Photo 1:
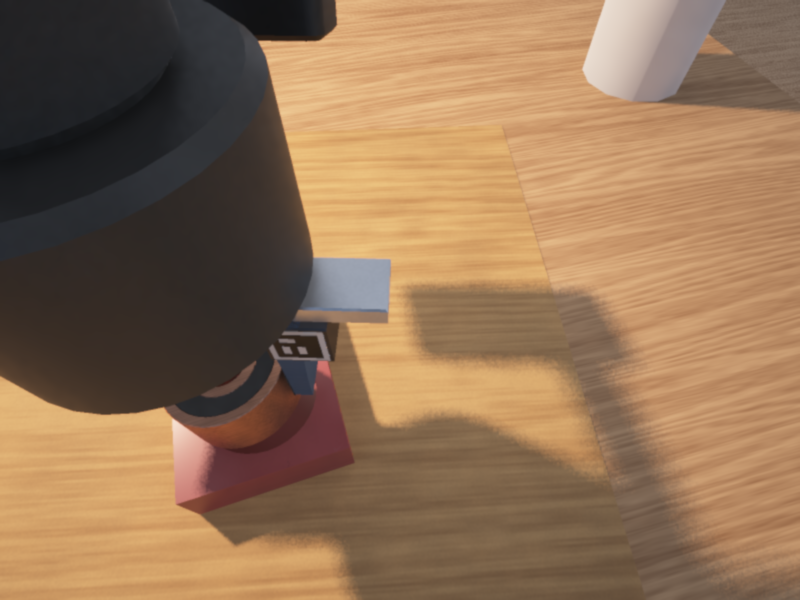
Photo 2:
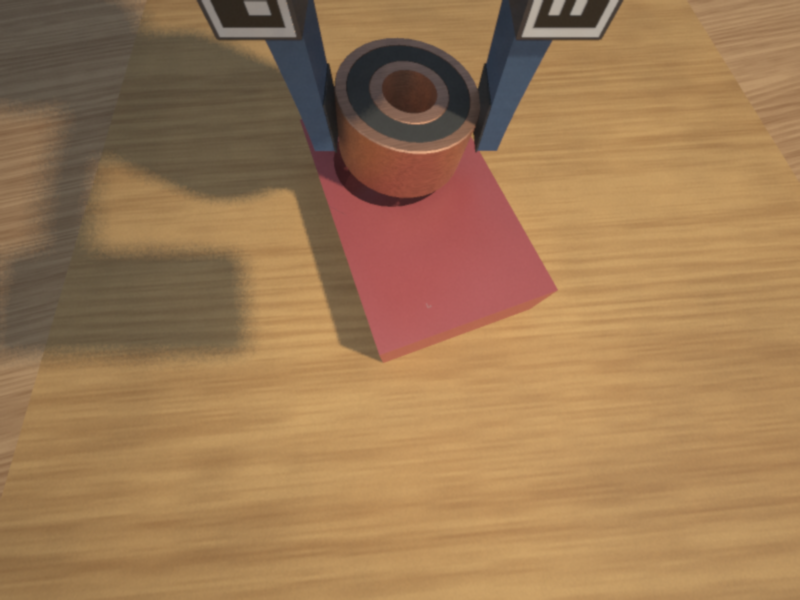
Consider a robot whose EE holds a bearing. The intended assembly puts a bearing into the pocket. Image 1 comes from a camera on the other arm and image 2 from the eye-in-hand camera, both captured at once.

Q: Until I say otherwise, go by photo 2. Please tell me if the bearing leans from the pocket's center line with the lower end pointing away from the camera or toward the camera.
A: Away
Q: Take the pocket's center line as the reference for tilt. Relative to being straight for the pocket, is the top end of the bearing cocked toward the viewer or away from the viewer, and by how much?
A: Toward the viewer, 2°
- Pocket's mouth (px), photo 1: [259, 395]
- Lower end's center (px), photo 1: [246, 390]
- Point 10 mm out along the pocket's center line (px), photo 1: [251, 384]
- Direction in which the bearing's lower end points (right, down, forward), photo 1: [0.13, 0.59, 0.80]
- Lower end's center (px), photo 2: [400, 145]
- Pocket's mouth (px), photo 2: [392, 157]
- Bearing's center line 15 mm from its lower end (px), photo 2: [407, 104]
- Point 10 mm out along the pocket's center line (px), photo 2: [391, 133]
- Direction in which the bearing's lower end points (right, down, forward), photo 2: [-0.13, 0.27, 0.95]
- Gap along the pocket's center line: 0.005 m
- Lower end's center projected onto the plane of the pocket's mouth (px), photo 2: [400, 156]
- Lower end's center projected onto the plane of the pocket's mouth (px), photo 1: [250, 395]
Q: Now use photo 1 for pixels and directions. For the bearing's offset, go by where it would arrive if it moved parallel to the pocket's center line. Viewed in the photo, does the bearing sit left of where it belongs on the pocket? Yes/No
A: Yes
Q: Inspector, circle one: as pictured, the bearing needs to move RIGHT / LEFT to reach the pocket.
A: Right
